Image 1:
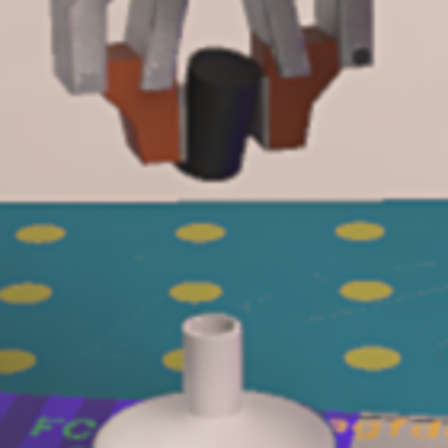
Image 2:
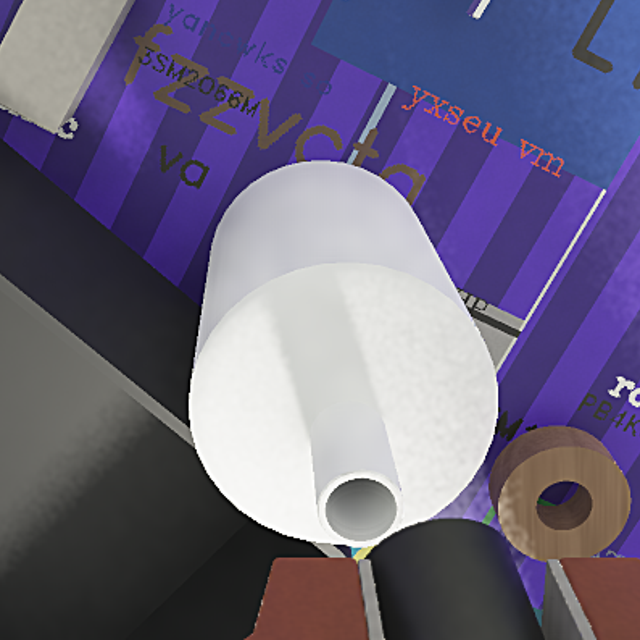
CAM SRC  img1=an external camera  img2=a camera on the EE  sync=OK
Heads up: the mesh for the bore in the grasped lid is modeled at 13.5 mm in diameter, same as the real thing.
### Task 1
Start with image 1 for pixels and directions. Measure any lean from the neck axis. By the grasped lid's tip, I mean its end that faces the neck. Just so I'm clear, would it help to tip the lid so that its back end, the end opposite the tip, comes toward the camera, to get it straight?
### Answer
No
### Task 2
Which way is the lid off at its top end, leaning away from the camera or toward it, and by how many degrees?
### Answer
Toward the camera, 15°
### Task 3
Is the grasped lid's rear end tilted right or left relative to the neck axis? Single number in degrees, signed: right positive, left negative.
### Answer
+11
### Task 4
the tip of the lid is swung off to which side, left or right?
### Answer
left
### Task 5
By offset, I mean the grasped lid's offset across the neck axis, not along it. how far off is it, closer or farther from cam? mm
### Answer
farther, 16.4 mm
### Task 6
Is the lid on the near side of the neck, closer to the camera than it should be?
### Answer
No
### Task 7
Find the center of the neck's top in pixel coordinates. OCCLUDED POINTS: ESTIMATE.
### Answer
x=212, y=325
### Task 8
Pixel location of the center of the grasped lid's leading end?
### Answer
x=205, y=162
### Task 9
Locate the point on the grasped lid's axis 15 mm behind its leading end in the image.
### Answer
x=217, y=105
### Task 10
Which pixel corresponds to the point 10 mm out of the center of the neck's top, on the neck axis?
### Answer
x=211, y=283
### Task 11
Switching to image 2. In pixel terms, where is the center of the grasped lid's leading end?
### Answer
x=432, y=567
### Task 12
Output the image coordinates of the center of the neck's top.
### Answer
x=361, y=510
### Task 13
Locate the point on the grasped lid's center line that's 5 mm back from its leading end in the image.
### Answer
x=446, y=611
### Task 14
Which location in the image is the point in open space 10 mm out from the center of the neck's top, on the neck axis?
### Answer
x=369, y=556
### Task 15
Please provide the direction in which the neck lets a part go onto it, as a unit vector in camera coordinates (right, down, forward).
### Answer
[0.00, -0.23, 0.97]
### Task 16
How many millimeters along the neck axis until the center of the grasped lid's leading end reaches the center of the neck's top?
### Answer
32.6 mm
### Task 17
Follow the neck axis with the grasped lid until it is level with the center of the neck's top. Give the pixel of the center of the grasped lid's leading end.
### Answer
x=390, y=409
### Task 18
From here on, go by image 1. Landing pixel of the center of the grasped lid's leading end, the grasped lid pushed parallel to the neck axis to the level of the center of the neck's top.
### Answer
x=208, y=297
